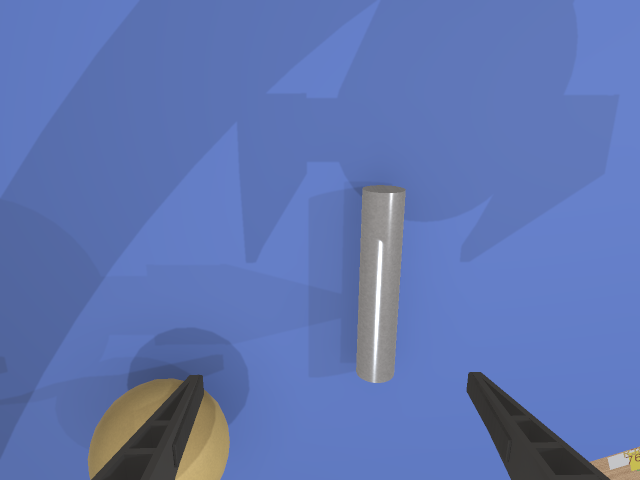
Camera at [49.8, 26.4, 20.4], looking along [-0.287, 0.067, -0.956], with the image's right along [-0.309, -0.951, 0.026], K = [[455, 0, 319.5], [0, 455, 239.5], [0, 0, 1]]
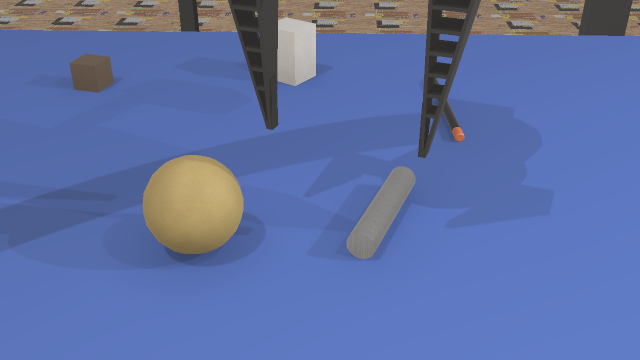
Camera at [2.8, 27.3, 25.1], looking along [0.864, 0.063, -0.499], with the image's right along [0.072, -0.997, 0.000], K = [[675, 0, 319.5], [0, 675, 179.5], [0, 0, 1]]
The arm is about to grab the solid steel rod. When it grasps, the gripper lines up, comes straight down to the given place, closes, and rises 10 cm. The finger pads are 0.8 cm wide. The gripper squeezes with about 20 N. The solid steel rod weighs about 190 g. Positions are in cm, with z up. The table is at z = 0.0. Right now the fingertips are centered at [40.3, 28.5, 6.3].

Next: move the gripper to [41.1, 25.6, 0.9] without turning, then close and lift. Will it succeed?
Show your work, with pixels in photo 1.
Open fingertips: [280, 283] and [484, 282]
Their height above the table: 0.9 cm
Way in: clear.
The fingers overlap it by 1.0 cm from their tips.
Width at the pads: 1.8 cm
Once gripped, the pads press on it head-on.
Weight: about 190 g
Center of mass: [379, 286], 0.2 cm horizontally from the middle of where it's gripped
The pads can hold that.
Answer: Yes.
